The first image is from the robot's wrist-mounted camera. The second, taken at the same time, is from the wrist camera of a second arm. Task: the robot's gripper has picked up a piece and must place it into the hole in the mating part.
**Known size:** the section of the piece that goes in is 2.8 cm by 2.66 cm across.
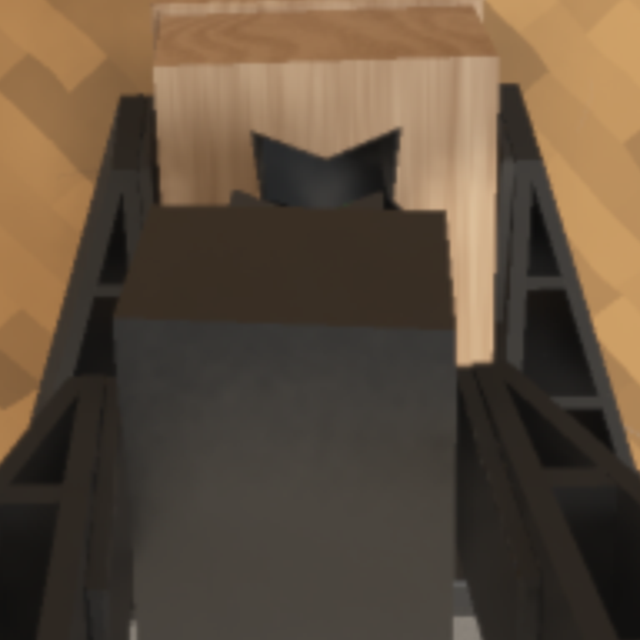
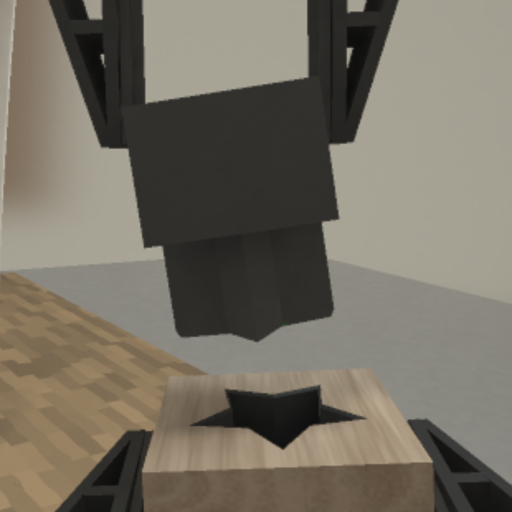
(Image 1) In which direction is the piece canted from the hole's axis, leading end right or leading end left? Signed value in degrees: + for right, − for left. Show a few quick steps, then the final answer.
Leading end at [309, 276]
30 mm back along its center line: [293, 433]
If it were straight, that would be at [323, 433]
The difference has a component of 29.6 px left
At about 10.19 px/mm, that's 29.6 / 10.19 = 2.9 mm
Its back end leans asin(2.9 / 30) = 6° that way, so its leading end points right
Final answer: 6

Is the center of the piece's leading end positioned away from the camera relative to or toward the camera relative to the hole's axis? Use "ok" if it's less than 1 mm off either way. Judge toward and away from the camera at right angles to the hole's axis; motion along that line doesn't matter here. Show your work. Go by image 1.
Image 1: leading end at [309, 276], hole at [327, 221]
Image 2: leading end at [254, 321], hole at [276, 411]
Let g be the gap along the axis, d the offset away from image 1's camera, and s the offset to the right in image 1
s ≈ -2.9 mm
In image 1 it looks 6.2 mm out along the axis: 0.47 g + 0.88 d + 0.02 s = 6.2
In image 2 it looks 15.7 mm out along the axis: 0.93 g - 0.36 d + 0.04 s = 15.7
Solving: g = 16.4 mm, d = -1.6 mm
Final answer: toward
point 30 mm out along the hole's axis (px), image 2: [268, 247]
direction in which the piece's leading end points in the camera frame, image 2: [0.15, 0.99, 0.07]
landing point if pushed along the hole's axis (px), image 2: [259, 409]
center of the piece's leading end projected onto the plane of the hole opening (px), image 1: [303, 211]
